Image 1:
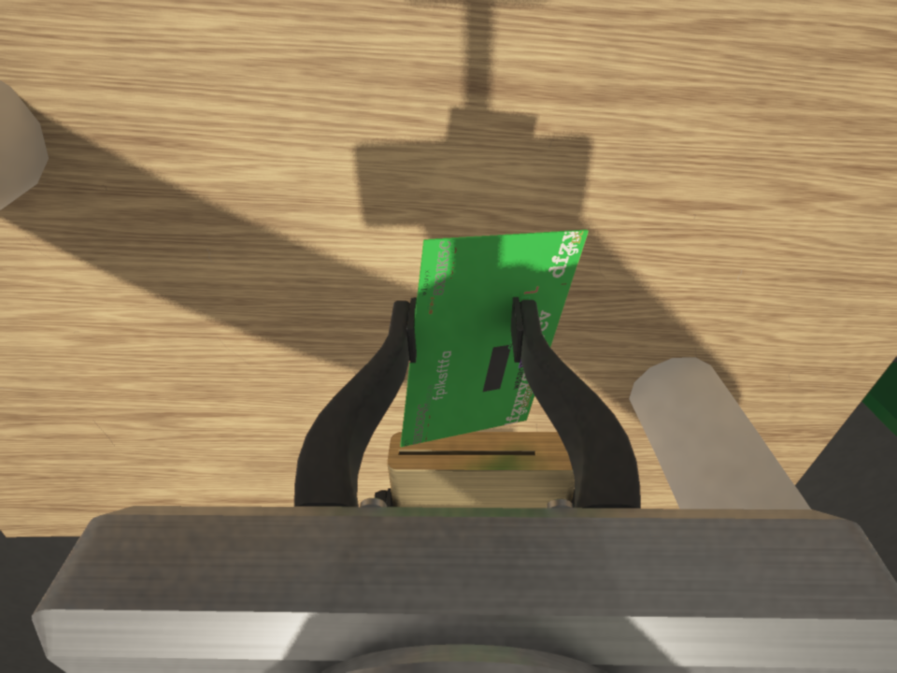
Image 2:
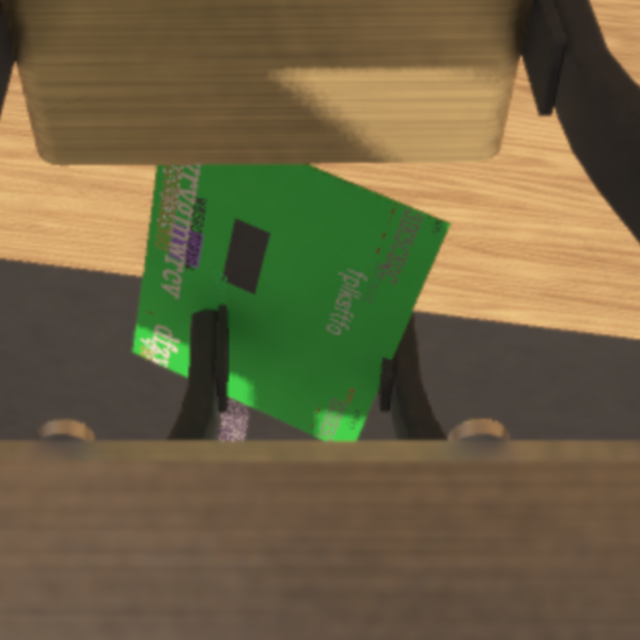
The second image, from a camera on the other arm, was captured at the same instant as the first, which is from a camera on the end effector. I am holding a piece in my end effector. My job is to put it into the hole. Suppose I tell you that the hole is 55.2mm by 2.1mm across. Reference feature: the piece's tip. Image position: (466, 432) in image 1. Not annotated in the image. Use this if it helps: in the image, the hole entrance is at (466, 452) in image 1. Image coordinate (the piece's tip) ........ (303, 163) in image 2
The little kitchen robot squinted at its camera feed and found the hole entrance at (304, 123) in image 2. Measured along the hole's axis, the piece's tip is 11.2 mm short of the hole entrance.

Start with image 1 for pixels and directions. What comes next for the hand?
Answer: Tilt the piece's rear end 9° left, pivoting on its tip. Roll it 23° clockwise, as seen from its rear end. Shift the piece 1 mm to the near side. Then push it straight in.
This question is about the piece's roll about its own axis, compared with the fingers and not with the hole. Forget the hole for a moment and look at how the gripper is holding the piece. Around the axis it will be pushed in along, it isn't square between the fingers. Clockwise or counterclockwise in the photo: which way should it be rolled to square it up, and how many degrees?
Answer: clockwise, 23 degrees
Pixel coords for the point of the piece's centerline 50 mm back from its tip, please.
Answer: (489, 332)
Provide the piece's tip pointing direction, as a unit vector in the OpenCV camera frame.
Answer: [-0.13, 0.79, 0.61]
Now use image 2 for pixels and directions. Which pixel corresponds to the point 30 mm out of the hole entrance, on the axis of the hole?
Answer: (302, 229)
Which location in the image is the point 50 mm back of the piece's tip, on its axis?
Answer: (262, 315)
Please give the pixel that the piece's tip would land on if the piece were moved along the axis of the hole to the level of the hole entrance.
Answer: (304, 120)
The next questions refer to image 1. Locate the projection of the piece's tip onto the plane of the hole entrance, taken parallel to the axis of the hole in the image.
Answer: (466, 451)
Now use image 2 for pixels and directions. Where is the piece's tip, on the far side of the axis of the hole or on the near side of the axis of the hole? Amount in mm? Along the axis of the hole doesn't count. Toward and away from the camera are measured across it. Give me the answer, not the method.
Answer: far side, 1 mm
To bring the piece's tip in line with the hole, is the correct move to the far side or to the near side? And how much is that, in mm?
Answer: near side, 1 mm
